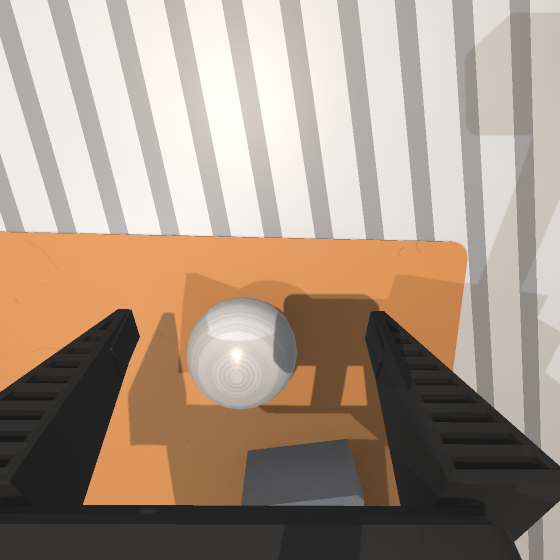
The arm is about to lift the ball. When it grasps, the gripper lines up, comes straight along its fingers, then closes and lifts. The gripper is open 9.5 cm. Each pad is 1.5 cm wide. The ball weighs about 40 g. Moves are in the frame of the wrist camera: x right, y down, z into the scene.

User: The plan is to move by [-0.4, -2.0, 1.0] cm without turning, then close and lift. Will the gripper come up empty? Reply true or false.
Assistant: true
